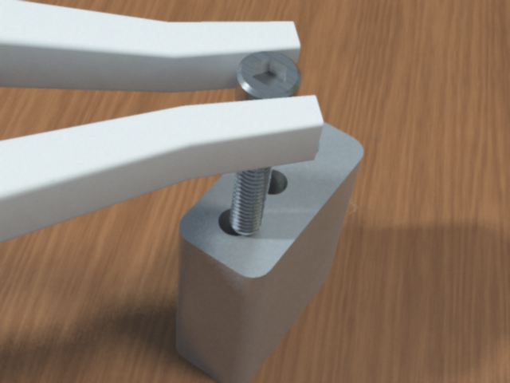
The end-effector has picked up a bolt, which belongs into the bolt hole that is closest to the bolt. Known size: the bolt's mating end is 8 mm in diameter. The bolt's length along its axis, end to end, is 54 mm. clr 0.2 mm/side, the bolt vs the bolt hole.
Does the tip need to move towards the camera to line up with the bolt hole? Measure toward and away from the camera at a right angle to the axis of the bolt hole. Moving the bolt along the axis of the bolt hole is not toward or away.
No

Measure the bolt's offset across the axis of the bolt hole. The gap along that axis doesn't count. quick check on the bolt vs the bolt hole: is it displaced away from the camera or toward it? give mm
toward the camera, 1 mm

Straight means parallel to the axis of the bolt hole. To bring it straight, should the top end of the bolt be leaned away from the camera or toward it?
Lean it 4 degrees away from the camera.

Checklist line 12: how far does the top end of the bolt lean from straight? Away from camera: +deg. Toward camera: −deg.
-4°

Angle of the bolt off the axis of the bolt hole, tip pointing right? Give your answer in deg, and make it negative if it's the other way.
-1

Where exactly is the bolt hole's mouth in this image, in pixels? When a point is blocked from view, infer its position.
(235, 221)

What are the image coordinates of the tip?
(245, 221)

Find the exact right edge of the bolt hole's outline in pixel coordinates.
(252, 224)

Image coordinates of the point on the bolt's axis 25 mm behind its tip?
(255, 161)

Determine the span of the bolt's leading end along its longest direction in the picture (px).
31

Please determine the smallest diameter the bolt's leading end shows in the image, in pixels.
27

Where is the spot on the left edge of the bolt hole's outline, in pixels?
(218, 219)

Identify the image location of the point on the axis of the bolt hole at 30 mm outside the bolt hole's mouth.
(244, 140)

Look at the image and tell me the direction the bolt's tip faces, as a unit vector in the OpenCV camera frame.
[-0.09, 0.56, 0.83]

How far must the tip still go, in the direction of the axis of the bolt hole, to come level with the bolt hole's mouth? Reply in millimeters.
2 mm

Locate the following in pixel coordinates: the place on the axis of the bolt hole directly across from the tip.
(235, 217)

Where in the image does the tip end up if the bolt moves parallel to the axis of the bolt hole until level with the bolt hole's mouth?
(245, 225)
